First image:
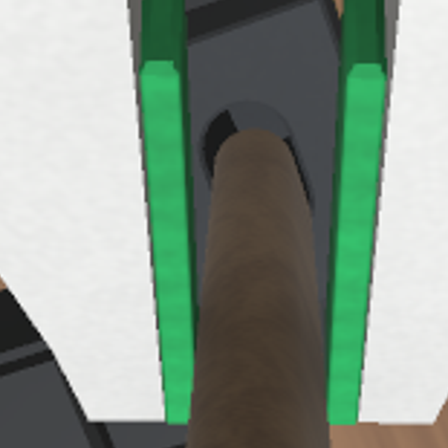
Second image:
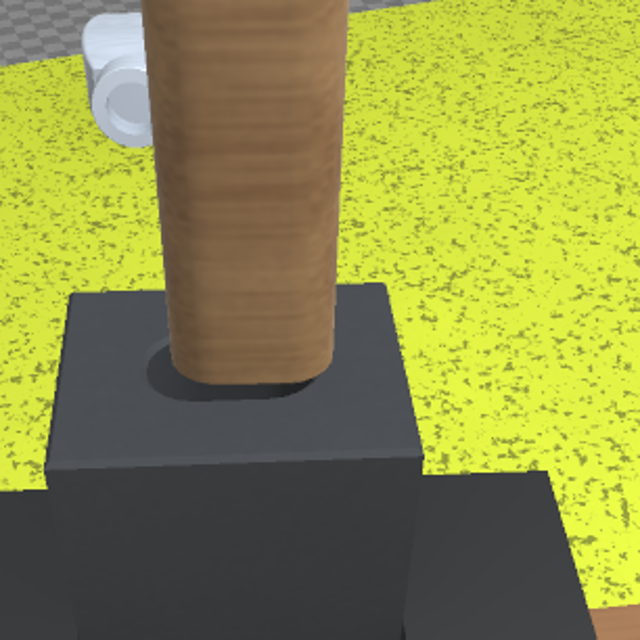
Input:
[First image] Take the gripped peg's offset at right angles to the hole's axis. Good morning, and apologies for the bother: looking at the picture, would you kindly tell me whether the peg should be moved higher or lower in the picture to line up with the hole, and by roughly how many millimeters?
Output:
Higher, by 1 mm
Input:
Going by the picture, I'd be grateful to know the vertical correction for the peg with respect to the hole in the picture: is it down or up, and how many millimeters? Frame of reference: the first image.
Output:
Up, 1 mm
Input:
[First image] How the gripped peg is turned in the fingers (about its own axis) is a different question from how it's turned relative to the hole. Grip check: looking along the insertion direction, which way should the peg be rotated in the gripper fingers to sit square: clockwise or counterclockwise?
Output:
Clockwise
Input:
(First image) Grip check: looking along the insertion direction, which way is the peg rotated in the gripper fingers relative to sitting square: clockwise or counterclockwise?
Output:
Counterclockwise
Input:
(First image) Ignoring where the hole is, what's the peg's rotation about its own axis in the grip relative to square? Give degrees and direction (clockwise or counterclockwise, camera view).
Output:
18° counterclockwise
